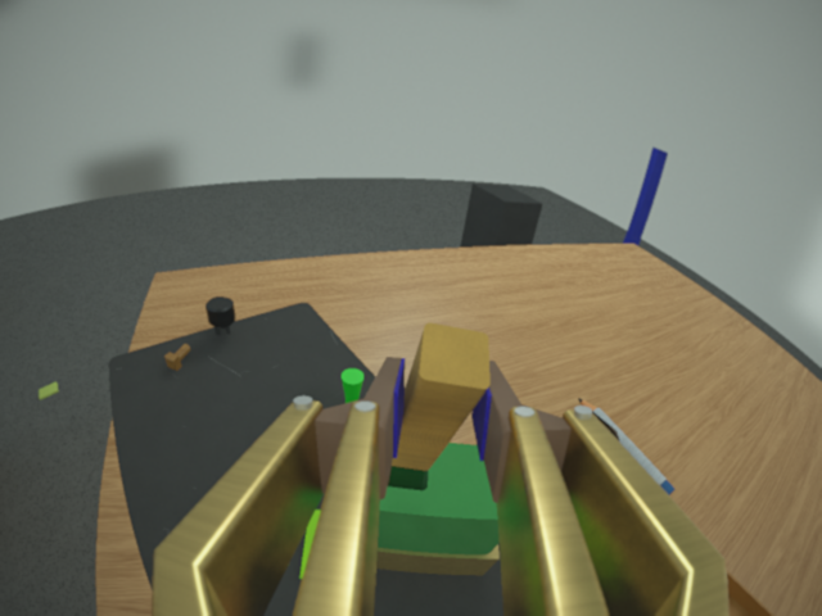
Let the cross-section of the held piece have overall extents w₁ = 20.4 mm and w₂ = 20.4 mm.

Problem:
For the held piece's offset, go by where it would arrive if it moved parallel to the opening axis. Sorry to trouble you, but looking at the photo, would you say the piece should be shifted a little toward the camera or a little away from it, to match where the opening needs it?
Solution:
away
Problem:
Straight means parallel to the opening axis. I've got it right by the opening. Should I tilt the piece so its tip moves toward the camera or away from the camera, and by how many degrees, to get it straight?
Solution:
Tip toward the camera, 15°
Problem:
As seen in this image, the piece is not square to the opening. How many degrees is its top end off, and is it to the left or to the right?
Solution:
5 degrees, to the right
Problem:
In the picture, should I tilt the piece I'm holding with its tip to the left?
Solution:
No
